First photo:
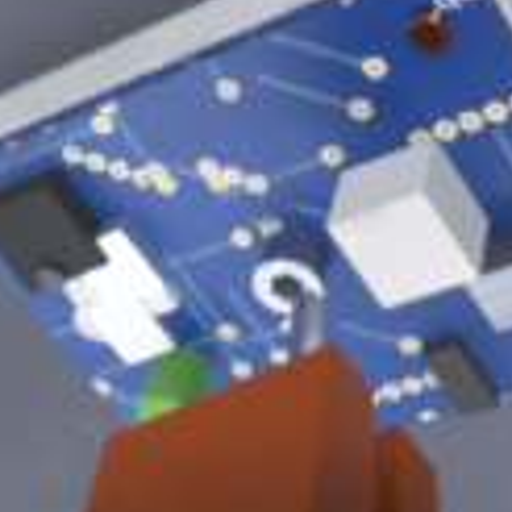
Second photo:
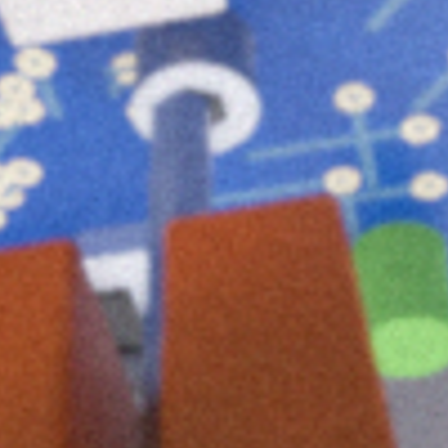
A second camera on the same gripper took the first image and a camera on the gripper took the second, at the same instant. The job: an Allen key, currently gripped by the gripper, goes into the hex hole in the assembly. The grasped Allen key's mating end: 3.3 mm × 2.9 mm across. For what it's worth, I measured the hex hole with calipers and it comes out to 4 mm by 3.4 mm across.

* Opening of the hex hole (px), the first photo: (287, 287)
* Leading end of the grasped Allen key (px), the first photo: (308, 300)
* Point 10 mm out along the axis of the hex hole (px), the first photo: (264, 360)
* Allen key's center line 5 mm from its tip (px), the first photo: (305, 335)
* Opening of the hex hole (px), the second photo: (195, 110)
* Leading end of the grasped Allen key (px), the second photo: (181, 111)
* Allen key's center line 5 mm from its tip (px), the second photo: (181, 172)
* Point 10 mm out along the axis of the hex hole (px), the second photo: (196, 253)
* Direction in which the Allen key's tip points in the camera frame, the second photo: [0.01, -0.68, 0.73]
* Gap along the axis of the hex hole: 3.1 mm
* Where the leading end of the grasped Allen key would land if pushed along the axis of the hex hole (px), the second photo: (181, 69)
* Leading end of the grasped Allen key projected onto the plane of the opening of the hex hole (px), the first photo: (314, 278)
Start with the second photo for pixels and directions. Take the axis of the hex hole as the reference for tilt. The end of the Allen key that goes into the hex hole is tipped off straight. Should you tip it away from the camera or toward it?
toward
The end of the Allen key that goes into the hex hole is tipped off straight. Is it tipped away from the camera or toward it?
away
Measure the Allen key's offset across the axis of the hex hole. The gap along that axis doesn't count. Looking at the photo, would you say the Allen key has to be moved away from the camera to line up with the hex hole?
Yes
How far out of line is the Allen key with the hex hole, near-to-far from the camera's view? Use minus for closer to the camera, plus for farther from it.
-3.0 mm
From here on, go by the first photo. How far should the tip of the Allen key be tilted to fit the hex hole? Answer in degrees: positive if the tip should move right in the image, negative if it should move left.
+8°
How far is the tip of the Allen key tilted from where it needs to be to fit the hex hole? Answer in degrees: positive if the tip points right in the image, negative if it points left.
-8°
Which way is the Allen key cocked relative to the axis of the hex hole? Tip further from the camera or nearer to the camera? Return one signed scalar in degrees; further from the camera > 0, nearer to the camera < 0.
5
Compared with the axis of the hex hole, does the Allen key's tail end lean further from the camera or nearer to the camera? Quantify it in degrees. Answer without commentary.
5 degrees nearer
